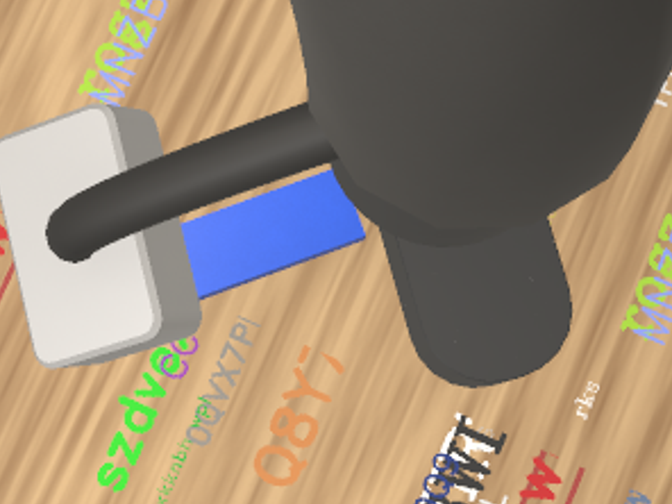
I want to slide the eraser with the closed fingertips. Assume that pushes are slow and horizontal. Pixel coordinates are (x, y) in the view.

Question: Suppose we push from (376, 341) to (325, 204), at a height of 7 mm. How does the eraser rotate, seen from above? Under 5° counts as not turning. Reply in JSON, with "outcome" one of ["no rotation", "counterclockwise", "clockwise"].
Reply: {"outcome": "counterclockwise"}
